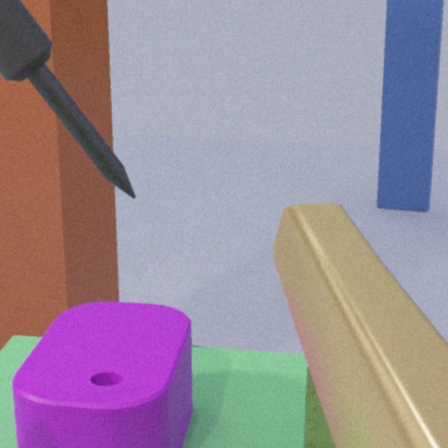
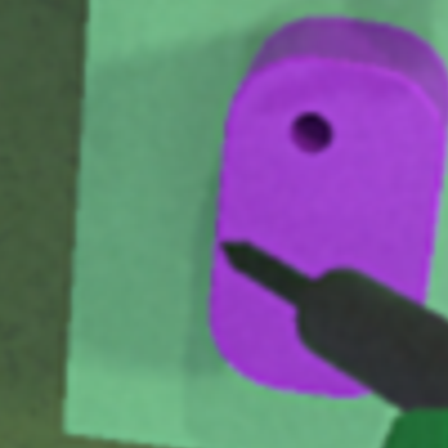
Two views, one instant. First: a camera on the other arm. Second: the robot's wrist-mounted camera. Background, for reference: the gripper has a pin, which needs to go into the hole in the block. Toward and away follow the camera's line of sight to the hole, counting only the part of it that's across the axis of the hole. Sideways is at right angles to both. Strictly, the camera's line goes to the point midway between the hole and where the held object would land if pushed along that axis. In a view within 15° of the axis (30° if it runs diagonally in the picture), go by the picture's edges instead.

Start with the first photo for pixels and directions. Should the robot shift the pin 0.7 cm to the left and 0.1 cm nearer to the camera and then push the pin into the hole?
Not yet. Tilt the pin's back end 34° to the right and 3° further from the camera, pivoting on its leading end. Then make that move, and guide it straight in.
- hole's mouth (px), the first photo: (106, 379)
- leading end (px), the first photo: (134, 198)
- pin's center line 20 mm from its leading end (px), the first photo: (72, 117)
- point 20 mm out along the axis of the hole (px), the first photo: (102, 288)
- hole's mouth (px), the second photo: (311, 133)
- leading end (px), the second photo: (221, 243)
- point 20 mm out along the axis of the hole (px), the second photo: (292, 180)
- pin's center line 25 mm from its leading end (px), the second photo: (306, 293)
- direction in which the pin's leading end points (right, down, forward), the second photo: [-0.56, -0.23, 0.80]
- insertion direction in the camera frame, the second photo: [0.00, -0.37, 0.93]
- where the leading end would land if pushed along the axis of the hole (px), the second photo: (265, 144)
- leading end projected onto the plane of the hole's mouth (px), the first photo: (140, 375)
